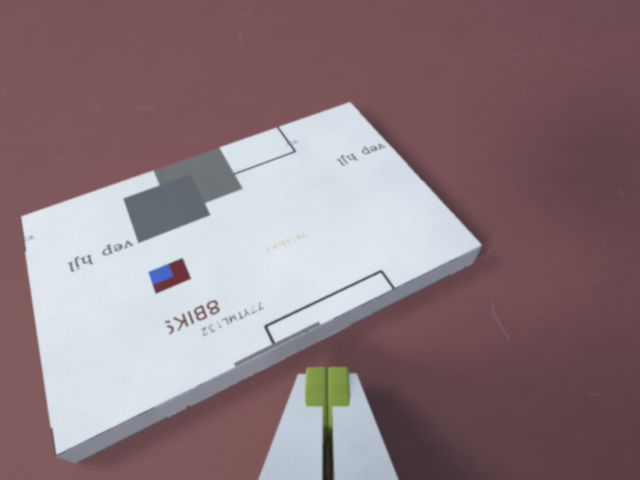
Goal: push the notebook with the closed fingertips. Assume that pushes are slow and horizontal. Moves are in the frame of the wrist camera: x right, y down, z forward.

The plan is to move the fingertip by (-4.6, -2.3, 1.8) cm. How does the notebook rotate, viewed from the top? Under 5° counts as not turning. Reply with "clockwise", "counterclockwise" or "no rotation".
clockwise
